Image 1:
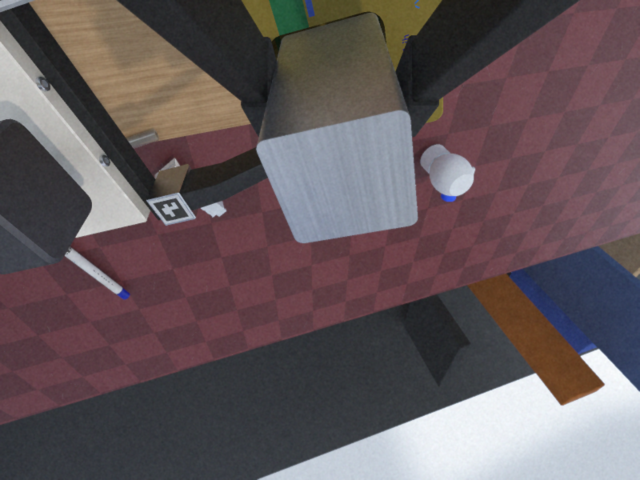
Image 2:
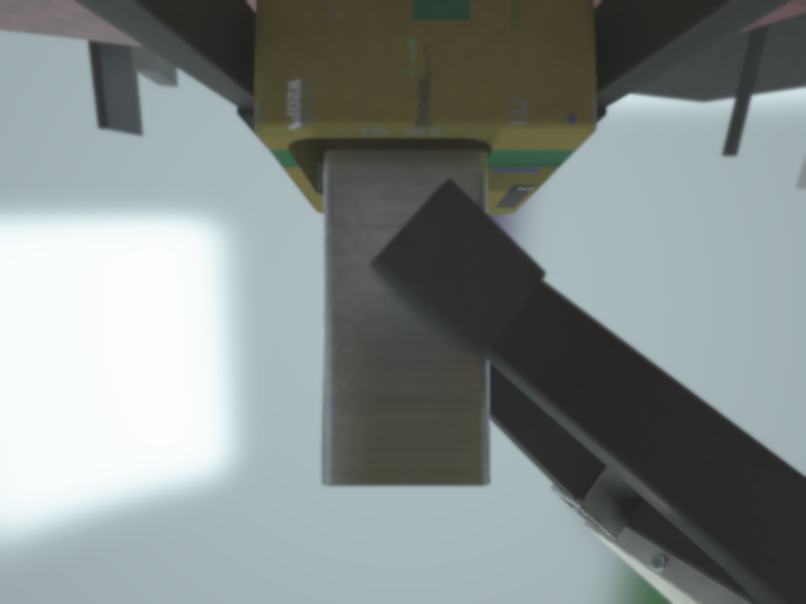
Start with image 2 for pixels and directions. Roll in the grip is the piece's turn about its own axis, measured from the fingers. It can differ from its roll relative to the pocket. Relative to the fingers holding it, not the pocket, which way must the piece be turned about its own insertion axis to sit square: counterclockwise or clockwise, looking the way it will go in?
Clockwise
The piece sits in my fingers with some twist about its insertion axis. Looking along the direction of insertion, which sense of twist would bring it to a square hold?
Clockwise
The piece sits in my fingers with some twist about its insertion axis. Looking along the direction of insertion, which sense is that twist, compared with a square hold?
Counterclockwise
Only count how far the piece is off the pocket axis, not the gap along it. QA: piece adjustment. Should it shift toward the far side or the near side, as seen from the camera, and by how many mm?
Near side, 1.7 mm
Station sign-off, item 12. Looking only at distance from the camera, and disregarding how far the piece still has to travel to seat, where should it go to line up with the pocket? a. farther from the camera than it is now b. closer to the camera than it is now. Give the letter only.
b
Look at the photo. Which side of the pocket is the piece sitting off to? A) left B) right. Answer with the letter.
B
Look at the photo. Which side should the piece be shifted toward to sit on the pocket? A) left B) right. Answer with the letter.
A
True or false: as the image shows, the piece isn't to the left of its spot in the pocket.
True
